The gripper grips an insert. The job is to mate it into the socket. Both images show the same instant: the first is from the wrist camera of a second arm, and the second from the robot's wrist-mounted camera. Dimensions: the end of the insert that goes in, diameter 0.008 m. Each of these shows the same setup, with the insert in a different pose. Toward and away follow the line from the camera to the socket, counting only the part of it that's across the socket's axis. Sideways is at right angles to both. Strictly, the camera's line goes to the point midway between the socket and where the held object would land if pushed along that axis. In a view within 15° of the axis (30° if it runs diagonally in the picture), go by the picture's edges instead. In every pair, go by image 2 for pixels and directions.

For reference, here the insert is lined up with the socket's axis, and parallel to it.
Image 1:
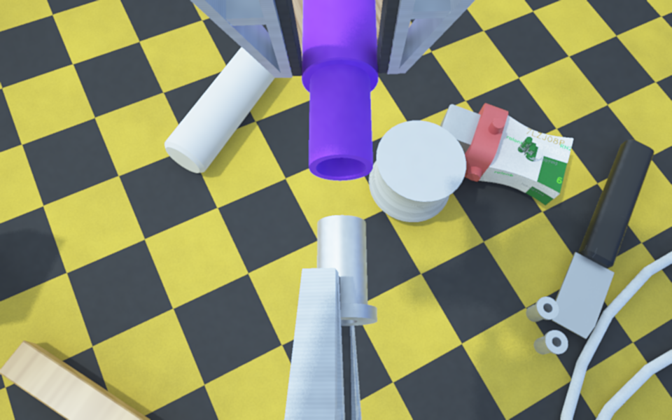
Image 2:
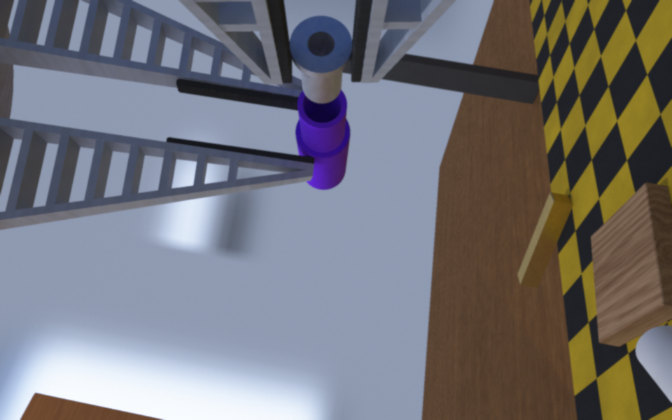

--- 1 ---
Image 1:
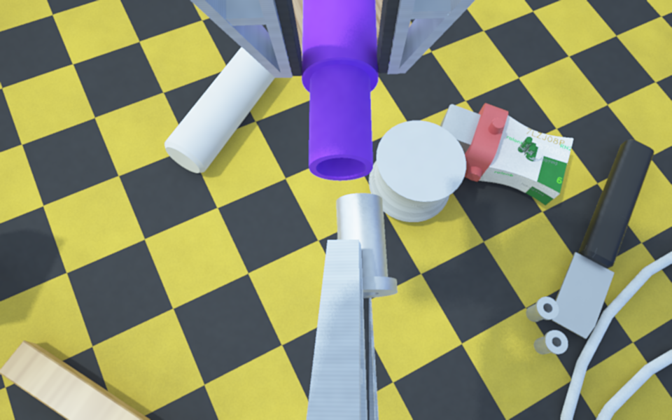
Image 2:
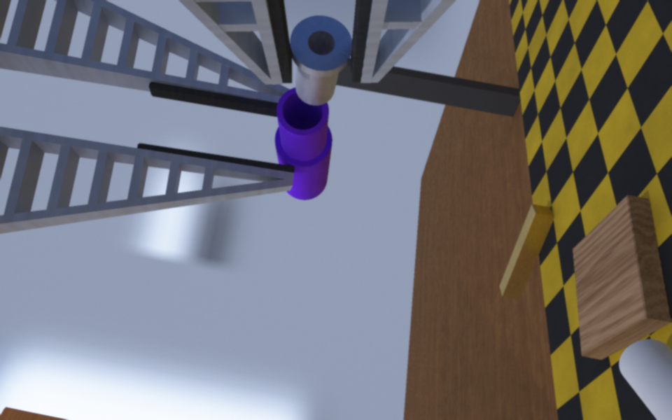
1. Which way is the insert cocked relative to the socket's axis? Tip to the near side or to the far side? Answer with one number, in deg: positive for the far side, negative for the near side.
-2
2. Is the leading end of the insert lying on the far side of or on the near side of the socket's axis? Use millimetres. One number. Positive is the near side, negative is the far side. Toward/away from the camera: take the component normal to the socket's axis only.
-2.8
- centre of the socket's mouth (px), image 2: (302, 110)
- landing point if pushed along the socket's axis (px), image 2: (314, 98)

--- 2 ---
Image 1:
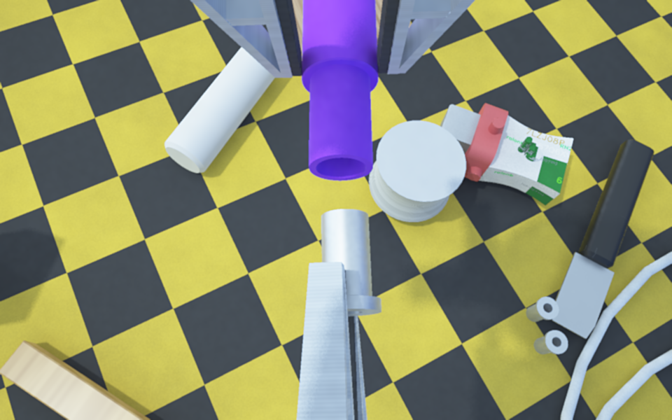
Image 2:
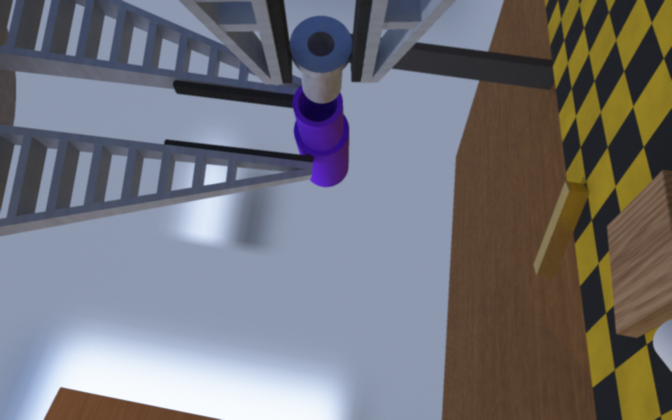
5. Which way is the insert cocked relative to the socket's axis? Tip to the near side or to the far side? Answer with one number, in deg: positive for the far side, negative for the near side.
-1
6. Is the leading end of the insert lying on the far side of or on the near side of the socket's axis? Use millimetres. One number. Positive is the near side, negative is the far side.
-0.3
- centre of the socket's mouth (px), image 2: (317, 103)
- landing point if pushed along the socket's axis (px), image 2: (323, 101)

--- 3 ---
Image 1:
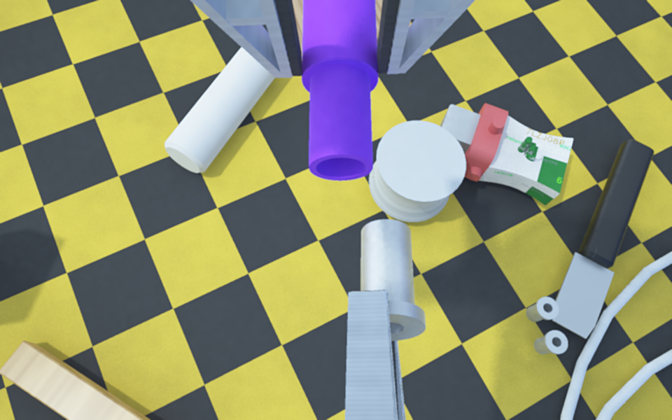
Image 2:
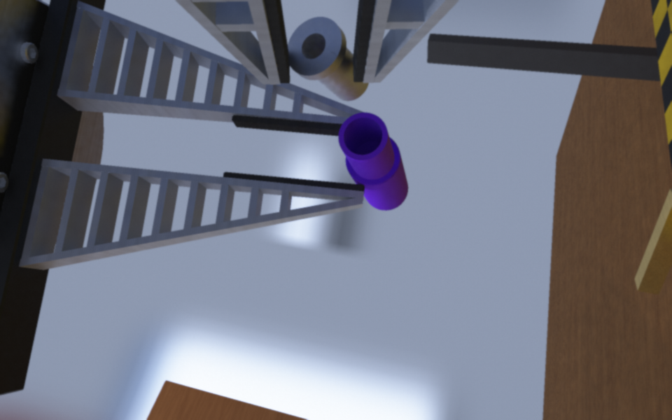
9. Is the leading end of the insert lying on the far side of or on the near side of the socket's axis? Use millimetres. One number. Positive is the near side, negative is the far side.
-7.1
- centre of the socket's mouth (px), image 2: (362, 136)
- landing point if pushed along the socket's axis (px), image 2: (359, 105)

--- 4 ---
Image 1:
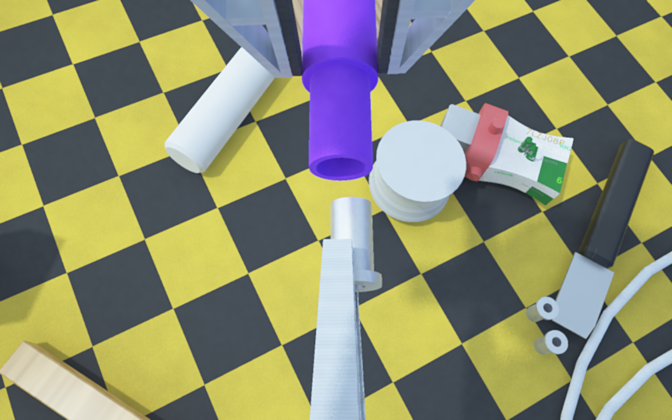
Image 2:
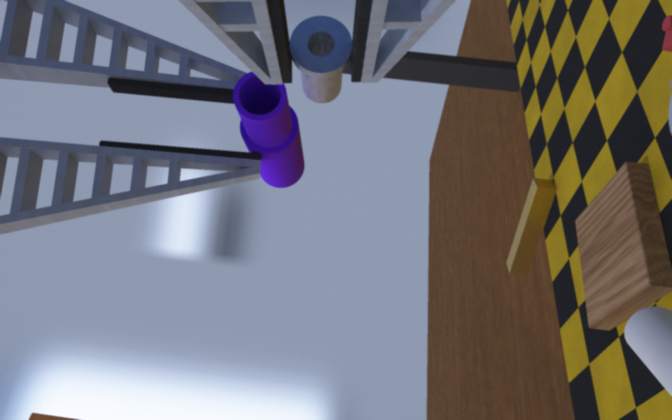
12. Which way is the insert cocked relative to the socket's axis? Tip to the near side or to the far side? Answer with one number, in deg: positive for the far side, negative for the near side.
0
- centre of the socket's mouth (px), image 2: (259, 95)
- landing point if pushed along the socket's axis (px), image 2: (321, 89)

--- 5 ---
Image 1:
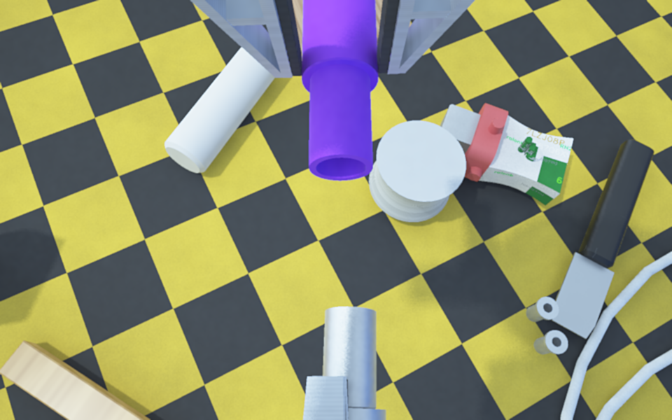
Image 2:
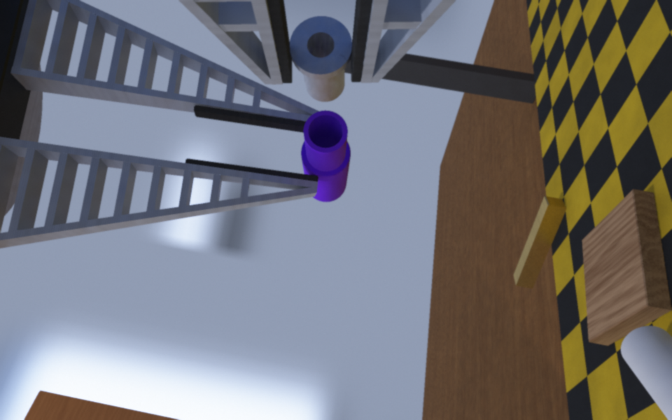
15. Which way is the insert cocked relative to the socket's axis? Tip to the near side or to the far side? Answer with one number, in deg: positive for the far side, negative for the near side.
+2
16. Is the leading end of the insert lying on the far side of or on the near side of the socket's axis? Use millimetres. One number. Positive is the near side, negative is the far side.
-1.3
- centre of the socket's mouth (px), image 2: (325, 131)
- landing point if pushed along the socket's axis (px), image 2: (325, 126)
